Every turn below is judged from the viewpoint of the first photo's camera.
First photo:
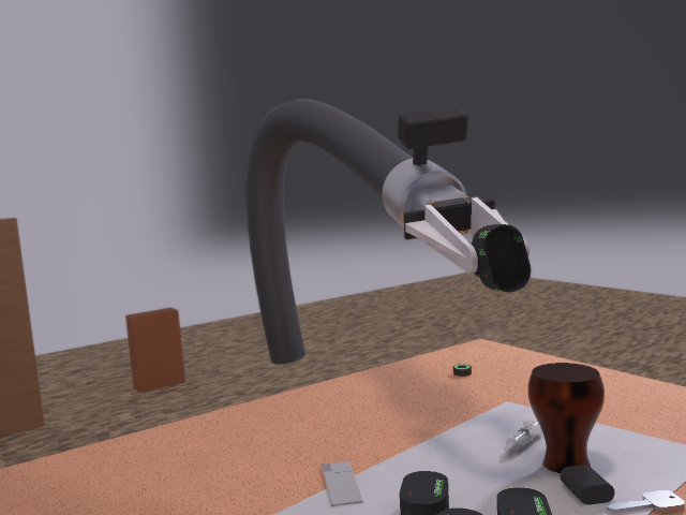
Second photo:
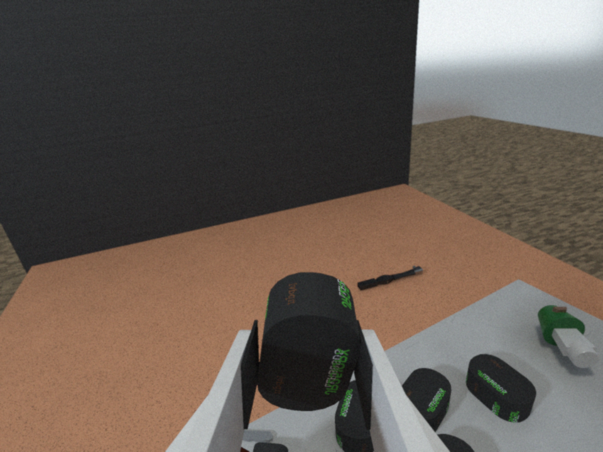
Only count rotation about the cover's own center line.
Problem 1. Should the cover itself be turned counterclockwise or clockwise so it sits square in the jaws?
Clockwise

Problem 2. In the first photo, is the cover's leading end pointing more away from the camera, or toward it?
Toward
